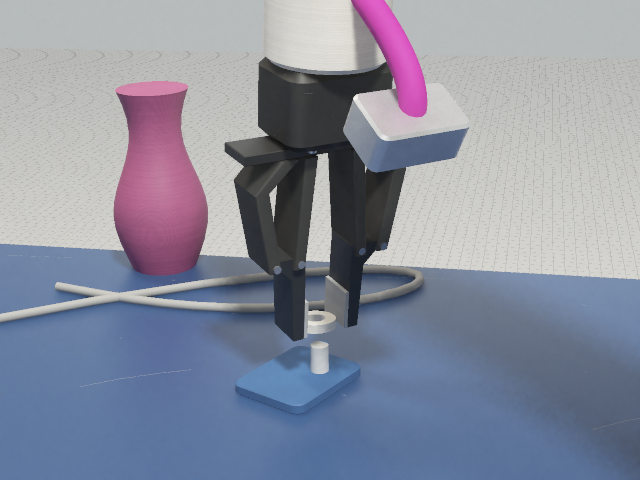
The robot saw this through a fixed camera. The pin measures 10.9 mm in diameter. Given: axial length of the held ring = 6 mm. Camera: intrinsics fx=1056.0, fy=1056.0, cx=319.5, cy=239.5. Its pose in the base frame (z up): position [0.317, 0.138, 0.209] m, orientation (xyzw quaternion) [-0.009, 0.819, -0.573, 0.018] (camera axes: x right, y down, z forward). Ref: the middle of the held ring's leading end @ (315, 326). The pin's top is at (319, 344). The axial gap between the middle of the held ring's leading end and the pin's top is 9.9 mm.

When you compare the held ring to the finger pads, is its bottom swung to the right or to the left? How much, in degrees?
Can't tell exactly from this view: probably between 9° left and 19° right. A closer look or another angle would help.
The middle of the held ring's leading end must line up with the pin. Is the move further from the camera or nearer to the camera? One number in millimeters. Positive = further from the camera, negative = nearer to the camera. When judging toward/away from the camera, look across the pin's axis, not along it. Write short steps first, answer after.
Bottom at (315, 326), pin at (319, 344)
Gap along the axis ≈ 9.9 mm
Pushed straight on, it lands at (315, 341)
Its miss has a component of 2.9 px further from the camera
Scale that way ≈ 0.72 px/mm
Offset = 2.9 / 0.72 = 4.0 mm
Final answer: -4.0
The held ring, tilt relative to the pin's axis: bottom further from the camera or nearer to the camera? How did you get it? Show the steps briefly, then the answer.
If it were straight, the held ring would be seen about 65° from end-on
It's seen about 69° from end-on
Its back end leans 69 - 65 = 4° further from the camera, so its bottom points nearer to the camera
Final answer: Nearer
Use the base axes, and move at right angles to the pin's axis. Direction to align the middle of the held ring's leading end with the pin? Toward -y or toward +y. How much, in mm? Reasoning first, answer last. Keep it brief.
Move to the right ≈ 2.3 mm, along [-1.00, -0.05, 0.00]
Move further from the camera ≈ -4.1 mm, along [0.05, -1.00, 0.00]
y: 2.3 × -0.05 + -4.1 × -1.0 = 4.0 mm
Final answer: 4.0 mm +y
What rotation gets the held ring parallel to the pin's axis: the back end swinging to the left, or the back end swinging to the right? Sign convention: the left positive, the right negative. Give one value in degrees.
1
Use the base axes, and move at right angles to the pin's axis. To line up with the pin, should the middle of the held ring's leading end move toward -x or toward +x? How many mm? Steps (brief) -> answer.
Move to the right ≈ 2.3 mm, along [-1.00, -0.05, 0.00]
Move further from the camera ≈ -4.1 mm, along [0.05, -1.00, 0.00]
x: 2.3 × -1.0 + -4.1 × 0.05 = -2.5 mm
Final answer: 2.5 mm -x
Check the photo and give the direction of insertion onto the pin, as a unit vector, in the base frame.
[0.00, 0.00, -1.00]
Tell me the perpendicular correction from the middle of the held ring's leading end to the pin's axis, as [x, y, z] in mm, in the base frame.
[-2.5, 4.0, 0.0]
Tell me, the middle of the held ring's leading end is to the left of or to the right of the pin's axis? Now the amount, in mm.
2.3 mm left
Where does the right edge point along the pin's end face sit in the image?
(328, 344)
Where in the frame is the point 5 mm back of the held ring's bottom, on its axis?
(314, 318)
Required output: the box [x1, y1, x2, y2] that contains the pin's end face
[310, 340, 328, 348]
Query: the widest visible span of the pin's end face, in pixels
18
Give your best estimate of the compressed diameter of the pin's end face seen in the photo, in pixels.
8
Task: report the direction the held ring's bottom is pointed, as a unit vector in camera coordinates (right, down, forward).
[0.01, 0.96, 0.28]
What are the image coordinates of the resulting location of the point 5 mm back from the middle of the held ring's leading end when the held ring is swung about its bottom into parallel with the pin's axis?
(314, 319)
